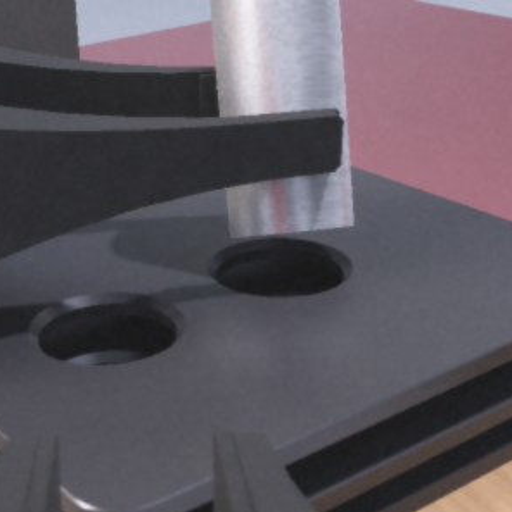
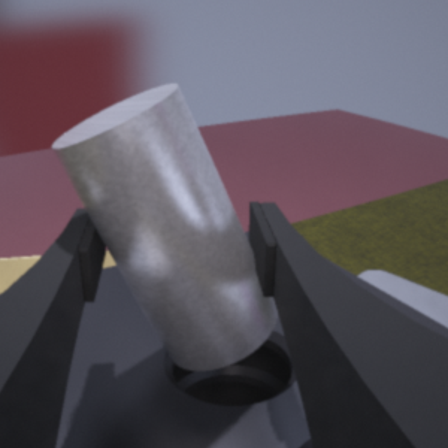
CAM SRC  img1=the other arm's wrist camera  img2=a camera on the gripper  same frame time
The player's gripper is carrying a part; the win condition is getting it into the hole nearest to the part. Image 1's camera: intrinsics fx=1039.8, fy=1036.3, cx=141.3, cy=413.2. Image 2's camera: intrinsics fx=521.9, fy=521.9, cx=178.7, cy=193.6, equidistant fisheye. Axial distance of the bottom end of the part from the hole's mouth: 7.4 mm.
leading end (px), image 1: (291, 231)
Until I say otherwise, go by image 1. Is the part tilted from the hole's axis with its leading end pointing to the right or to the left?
right
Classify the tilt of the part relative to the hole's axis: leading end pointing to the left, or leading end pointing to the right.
right
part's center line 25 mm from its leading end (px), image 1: (283, 124)
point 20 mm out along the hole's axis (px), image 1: (281, 186)
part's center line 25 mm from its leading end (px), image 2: (180, 247)
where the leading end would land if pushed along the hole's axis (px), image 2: (221, 352)
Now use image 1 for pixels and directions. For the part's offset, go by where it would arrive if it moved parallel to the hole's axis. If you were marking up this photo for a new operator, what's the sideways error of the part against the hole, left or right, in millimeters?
Right, 2.6 mm
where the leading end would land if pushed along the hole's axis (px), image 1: (290, 260)
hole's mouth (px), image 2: (232, 359)
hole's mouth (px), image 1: (279, 266)
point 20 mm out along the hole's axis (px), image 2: (234, 292)
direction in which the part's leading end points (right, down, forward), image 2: [0.41, 0.85, 0.32]
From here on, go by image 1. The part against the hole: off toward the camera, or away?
away
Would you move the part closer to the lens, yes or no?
Yes
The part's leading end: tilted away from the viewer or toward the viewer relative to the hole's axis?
toward
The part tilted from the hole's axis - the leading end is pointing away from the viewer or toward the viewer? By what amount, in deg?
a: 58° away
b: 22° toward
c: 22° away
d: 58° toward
b
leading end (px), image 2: (222, 328)
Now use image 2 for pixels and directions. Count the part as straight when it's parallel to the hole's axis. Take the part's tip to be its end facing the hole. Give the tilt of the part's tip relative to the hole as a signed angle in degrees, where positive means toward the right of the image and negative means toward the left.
+23°
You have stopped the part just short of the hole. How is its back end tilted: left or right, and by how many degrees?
Left, 23°
